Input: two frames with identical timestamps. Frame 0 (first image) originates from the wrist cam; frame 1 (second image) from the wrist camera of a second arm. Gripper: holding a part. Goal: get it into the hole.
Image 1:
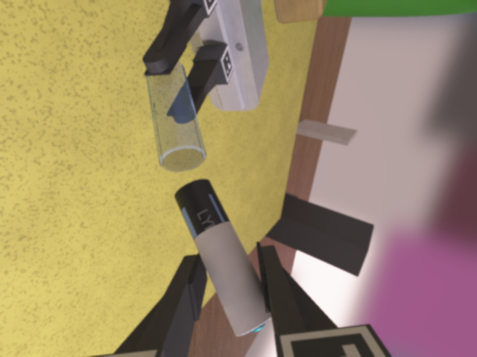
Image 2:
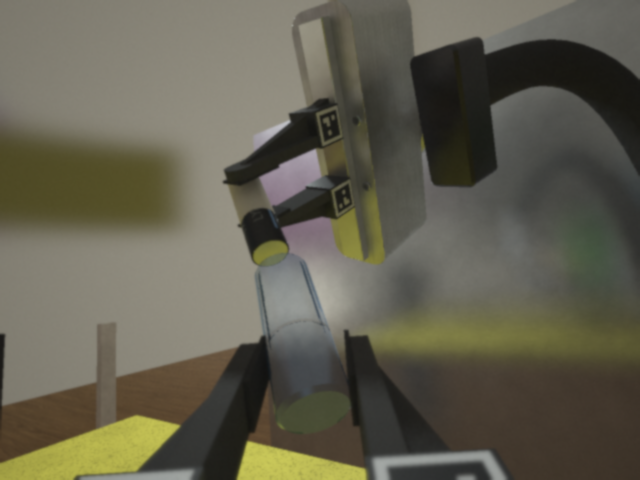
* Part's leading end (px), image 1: [192, 188]
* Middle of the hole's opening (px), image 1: [183, 160]
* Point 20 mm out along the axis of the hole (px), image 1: [193, 207]
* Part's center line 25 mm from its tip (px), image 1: [221, 250]
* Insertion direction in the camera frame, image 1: [-0.27, -0.86, 0.44]
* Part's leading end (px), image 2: [270, 253]
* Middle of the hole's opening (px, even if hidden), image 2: [281, 274]
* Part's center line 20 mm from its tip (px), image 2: [257, 218]
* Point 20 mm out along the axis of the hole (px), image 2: [273, 241]
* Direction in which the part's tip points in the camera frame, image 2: [0.36, 0.66, -0.66]
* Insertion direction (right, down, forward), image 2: [0.25, 0.54, -0.81]
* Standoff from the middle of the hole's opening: 0.012 m
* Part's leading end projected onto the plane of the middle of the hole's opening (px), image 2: [275, 274]
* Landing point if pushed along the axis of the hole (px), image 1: [186, 162]
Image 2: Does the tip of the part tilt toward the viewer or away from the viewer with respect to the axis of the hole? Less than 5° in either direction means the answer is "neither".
Away
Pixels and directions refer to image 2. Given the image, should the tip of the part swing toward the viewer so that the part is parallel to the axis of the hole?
Yes
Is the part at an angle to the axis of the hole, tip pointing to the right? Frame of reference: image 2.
Yes
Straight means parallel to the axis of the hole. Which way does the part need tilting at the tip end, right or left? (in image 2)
Left
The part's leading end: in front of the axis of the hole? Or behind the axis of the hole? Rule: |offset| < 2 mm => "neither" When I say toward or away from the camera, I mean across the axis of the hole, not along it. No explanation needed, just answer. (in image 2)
neither
